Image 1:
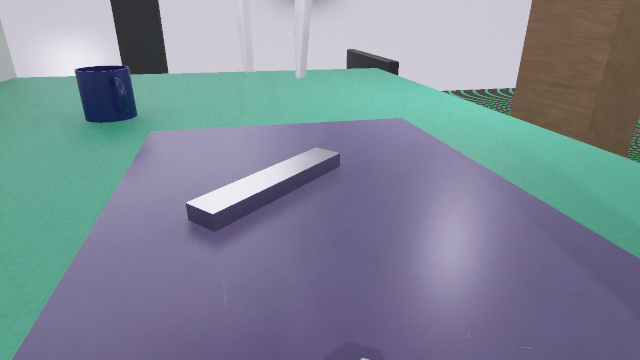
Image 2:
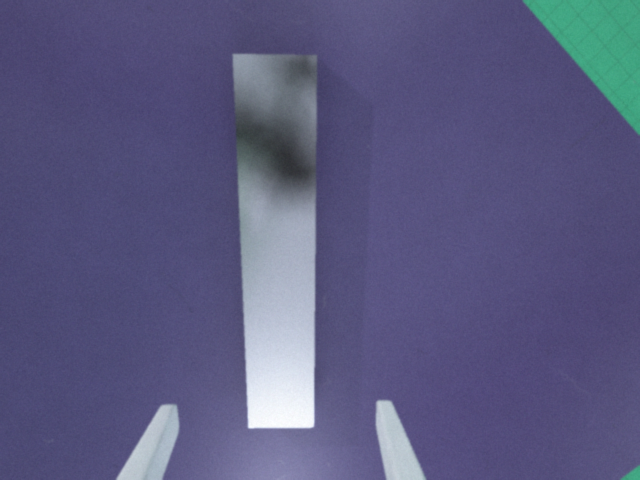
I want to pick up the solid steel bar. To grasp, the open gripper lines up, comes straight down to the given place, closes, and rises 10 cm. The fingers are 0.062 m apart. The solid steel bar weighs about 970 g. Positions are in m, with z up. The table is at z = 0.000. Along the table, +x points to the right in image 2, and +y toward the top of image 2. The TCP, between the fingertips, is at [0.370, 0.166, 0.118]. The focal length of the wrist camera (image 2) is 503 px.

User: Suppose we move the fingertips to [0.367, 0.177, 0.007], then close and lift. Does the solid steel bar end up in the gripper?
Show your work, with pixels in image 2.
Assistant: Open fingertips: [222, 255] and [343, 253]
Their height above the table: 0.007 m
Way in: clear.
The fingers overlap it by 0.011 m from their tips.
Width at the pads: 0.036 m
Once gripped, the pads press on it head-on.
Weight: about 970 g
Center of mass: [279, 258], 0.002 m horizontally from the middle of where it's gripped
The pads can hold that.
Answer: Yes.

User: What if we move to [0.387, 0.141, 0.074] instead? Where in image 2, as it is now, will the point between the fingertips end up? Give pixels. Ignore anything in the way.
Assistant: [327, 393]

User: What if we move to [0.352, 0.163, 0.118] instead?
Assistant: [222, 421]
